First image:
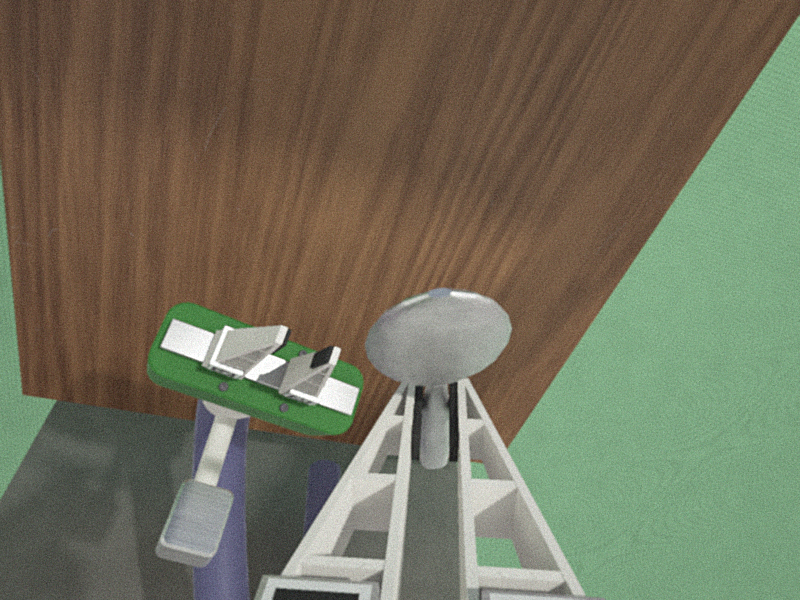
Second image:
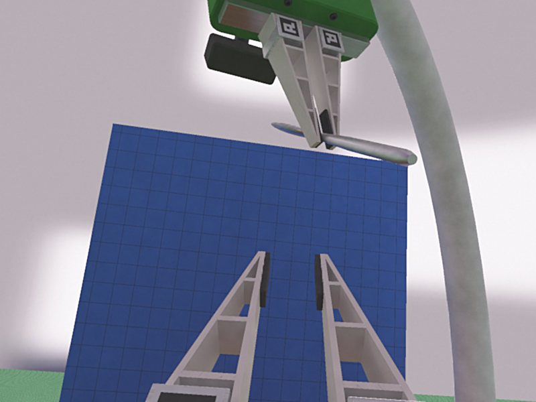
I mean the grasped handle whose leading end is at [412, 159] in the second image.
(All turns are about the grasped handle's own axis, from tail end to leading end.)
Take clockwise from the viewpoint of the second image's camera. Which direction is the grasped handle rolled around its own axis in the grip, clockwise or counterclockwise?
clockwise

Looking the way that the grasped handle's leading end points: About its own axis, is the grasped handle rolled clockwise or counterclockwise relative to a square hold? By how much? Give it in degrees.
9.0° counterclockwise

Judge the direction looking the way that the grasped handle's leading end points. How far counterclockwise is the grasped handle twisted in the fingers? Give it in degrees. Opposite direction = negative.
9.0
